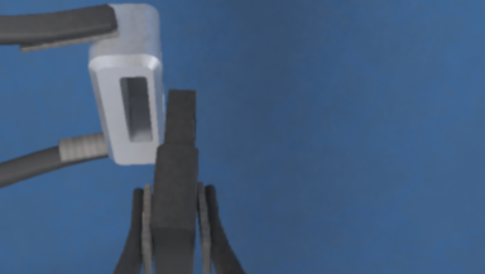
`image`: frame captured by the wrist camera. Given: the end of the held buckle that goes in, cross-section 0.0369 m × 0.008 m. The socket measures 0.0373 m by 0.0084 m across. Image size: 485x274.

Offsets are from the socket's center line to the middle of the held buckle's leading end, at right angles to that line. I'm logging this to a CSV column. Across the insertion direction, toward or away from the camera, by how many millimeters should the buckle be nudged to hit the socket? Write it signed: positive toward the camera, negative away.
-10.4

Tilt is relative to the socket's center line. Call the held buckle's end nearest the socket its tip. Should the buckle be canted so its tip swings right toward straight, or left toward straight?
Left

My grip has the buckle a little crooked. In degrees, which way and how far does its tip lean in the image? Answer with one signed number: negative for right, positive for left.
-6°
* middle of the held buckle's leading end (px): (182, 123)
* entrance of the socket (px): (137, 112)
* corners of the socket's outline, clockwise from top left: (118, 77), (146, 76), (153, 141), (129, 142)
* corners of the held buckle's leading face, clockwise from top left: (168, 88), (196, 90), (195, 153), (171, 152)
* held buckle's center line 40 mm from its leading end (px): (173, 246)
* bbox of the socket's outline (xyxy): [118, 76, 153, 142]
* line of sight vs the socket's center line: 56°
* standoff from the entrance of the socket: 11.6 mm
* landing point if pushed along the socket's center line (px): (181, 92)
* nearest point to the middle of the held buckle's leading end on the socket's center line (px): (137, 143)
